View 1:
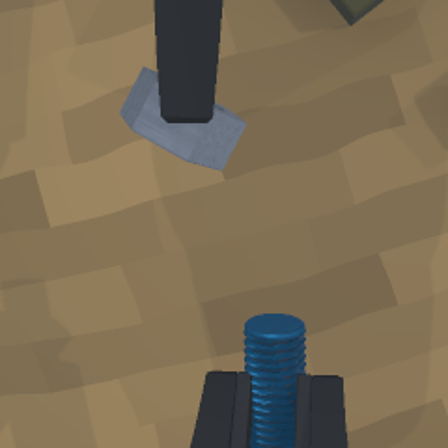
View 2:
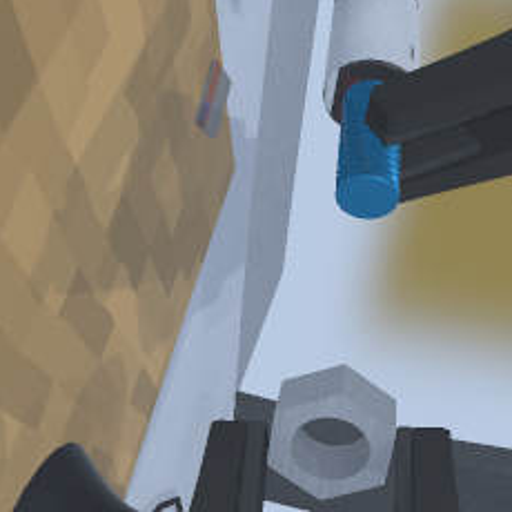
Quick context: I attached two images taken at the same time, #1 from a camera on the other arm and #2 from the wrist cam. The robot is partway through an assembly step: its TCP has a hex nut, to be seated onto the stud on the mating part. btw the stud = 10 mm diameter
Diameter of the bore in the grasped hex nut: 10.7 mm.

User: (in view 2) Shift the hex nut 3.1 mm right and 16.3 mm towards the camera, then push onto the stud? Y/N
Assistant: No. Swing the hex nut's tail end 27° away from the camera, pivoting on its leading end. Then make that move, and push it straight on.
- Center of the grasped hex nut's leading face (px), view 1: (169, 142)
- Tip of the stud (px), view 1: (274, 323)
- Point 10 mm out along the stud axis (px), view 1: (274, 265)
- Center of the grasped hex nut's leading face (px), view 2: (334, 416)
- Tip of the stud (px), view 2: (367, 199)
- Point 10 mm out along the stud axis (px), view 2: (365, 248)
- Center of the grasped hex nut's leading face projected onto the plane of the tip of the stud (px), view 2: (343, 266)
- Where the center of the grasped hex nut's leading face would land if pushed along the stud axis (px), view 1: (172, 315)
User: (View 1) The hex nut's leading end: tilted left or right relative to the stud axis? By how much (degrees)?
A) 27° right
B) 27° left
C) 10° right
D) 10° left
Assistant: B
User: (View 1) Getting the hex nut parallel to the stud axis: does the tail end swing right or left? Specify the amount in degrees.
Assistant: Left, 27°
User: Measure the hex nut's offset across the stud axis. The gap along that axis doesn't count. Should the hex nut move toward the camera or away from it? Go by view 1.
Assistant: toward
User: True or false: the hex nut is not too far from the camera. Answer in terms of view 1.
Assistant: False
